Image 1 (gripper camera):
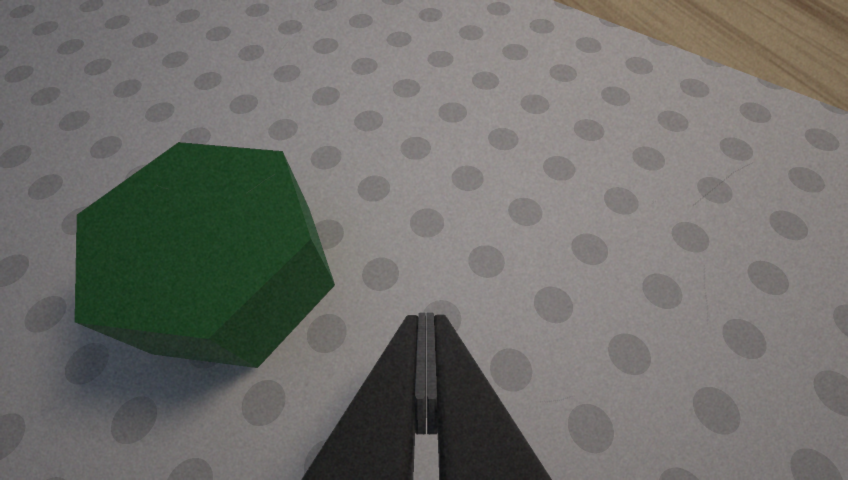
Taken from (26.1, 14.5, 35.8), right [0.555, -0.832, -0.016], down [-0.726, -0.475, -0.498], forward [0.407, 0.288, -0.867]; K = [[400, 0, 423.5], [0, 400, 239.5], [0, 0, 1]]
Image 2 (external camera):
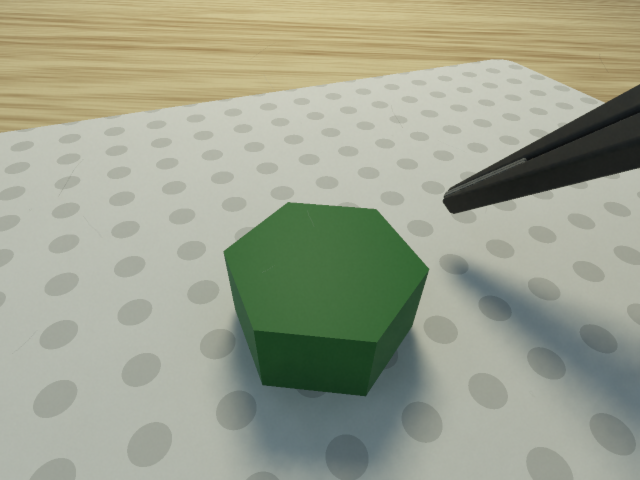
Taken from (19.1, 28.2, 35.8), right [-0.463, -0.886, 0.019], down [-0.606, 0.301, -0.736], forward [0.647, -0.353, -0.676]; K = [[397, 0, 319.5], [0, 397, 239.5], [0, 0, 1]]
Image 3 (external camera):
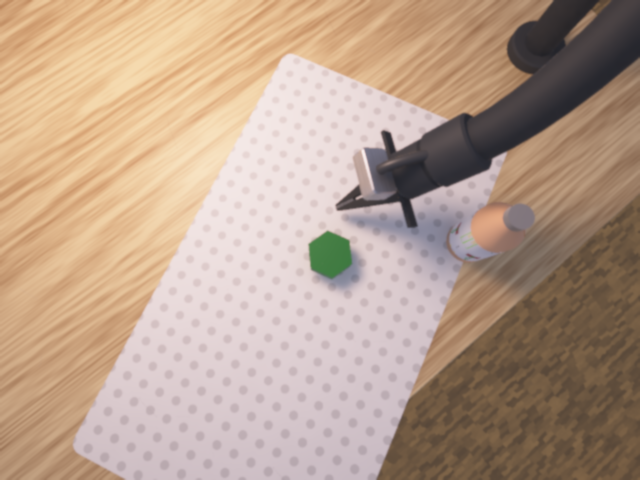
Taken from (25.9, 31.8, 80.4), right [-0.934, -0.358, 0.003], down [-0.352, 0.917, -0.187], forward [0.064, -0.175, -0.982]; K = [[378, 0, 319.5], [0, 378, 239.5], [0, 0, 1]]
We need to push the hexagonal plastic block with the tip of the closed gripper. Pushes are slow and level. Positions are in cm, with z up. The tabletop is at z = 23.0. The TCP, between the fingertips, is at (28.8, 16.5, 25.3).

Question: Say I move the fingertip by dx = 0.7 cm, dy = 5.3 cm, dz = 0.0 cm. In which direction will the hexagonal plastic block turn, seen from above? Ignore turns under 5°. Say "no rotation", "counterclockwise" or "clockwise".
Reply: counterclockwise
